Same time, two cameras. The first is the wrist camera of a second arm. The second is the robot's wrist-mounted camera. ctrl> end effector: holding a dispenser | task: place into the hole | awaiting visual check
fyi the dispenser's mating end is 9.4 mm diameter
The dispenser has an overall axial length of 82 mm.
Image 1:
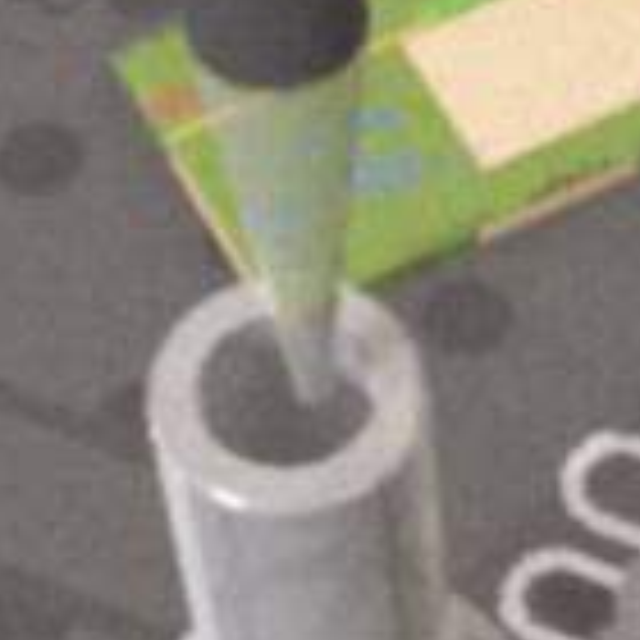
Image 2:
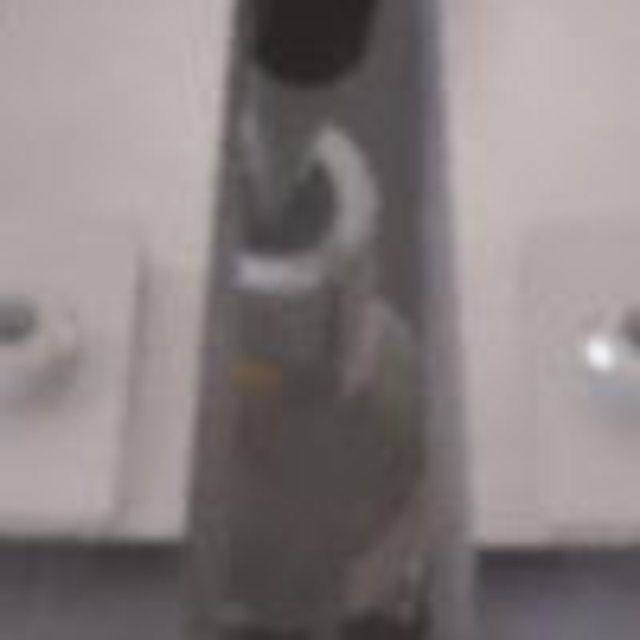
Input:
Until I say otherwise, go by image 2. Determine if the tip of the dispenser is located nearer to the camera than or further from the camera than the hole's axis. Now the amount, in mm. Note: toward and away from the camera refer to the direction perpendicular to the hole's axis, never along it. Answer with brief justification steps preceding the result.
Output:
Image 2: bottom at [271, 215], hole at [274, 198]
Image 1: bottom at [314, 393], hole at [287, 389]
Let g be the gap along the axis, d the offset away from image 2's camera, and s the offset to the right in image 2
s ≈ -0.3 mm
In image 2 it looks -1.4 mm out along the axis: 0.44 g + 0.9 d = -1.4
In image 1 it looks 1.6 mm across the axis (right is positive): -0.95 d + 0.3 s = 1.6
Solving: g = 0.5 mm, d = -1.8 mm
So: 1.8 mm nearer
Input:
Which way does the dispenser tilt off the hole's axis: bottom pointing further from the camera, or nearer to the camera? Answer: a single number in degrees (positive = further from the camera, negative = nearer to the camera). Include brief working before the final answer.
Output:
If it were straight, the dispenser would be seen about 26° from end-on
It's seen about 26° from end-on
Its top leans 26 - 26 = 0°
So: 0
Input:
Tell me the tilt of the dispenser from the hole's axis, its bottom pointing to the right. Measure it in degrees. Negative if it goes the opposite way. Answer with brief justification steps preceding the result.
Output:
Bottom at [271, 215]
30 mm back along its center line: [302, 33]
If it were straight, that would be at [264, 33]
The difference has a component of 37.9 px to the right
At about 14.07 px/mm, that's 37.9 / 14.07 = 2.7 mm
Its top leans asin(2.7 / 30) = 5° that way, so its bottom points to the left
So: -5
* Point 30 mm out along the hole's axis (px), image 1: [237, 72]
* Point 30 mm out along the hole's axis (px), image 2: [268, 15]
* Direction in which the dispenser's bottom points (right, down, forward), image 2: [-0.11, 0.58, 0.81]
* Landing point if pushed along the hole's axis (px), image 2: [271, 217]
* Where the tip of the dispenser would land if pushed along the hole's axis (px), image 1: [315, 397]
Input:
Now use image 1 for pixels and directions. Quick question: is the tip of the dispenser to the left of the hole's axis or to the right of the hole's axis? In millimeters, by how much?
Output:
1.6 mm right
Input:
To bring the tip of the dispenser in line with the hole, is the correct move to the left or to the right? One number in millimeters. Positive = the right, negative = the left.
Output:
-1.6
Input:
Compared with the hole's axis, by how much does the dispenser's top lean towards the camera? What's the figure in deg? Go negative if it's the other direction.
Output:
-5
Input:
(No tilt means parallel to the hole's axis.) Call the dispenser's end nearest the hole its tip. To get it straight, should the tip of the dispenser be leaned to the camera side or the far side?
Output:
Lean it 5° to the far side.
